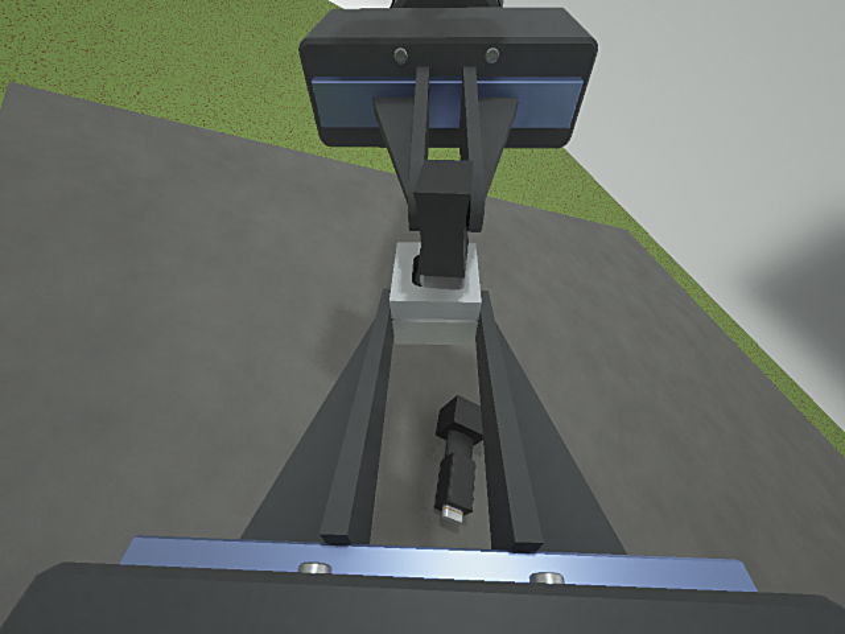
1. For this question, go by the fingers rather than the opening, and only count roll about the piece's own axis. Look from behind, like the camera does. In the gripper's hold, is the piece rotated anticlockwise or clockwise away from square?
It's rotated clockwise by 5.7 degrees.
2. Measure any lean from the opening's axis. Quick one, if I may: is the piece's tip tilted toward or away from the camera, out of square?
Toward
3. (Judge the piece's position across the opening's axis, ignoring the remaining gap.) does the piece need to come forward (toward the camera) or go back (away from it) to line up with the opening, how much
back, 4.7 mm
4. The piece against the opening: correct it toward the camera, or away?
away
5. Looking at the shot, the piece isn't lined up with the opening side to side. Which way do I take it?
Left
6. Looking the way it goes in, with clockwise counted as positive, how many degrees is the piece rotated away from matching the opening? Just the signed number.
+5.6
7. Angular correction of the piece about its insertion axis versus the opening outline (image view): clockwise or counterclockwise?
counterclockwise
